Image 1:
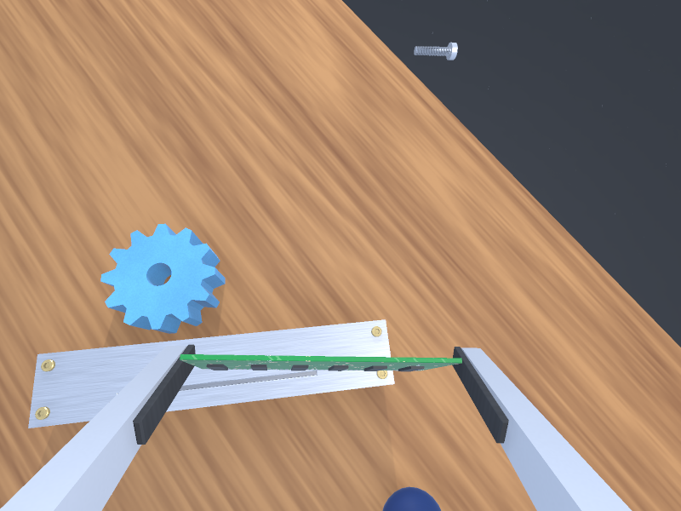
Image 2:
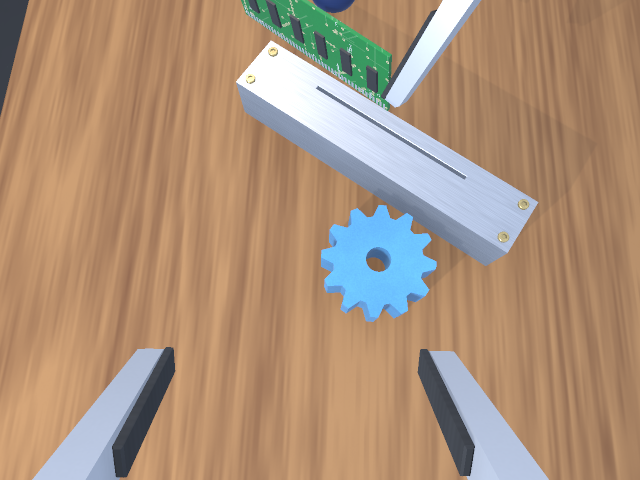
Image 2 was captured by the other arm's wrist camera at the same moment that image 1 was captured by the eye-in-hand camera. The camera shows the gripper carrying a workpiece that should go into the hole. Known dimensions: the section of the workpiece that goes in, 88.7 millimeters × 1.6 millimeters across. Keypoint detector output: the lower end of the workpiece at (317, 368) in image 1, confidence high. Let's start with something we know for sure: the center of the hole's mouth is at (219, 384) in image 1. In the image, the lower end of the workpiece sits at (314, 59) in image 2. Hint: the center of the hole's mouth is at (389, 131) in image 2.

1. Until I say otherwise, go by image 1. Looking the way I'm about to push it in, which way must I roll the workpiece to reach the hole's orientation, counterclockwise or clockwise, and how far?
Counterclockwise, 6.4°.
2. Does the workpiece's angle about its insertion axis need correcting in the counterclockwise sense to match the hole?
Yes.
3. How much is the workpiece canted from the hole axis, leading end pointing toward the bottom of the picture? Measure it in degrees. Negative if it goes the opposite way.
+4.2
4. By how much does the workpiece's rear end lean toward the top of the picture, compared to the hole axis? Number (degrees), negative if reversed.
+4.2
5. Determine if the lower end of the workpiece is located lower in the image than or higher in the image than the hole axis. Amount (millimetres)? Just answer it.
higher, 7 mm
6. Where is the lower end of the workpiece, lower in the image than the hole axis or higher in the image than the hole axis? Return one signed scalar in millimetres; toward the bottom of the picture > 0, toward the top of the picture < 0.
-7
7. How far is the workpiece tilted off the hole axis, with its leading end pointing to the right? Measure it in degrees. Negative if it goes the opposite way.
-5.5
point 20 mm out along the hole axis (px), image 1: (207, 386)
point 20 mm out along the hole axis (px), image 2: (395, 110)
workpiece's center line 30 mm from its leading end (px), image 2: (304, 11)
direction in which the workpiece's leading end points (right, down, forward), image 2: [0.12, 0.27, 0.96]
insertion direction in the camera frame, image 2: [0.00, 0.26, 0.97]
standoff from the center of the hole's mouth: 25 mm
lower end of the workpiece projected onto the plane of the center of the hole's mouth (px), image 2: (314, 90)
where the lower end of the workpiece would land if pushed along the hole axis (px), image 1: (316, 368)
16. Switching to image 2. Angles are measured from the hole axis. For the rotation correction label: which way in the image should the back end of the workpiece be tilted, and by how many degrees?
Right, 6.9°
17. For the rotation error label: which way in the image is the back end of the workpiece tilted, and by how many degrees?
Left, 6.9°
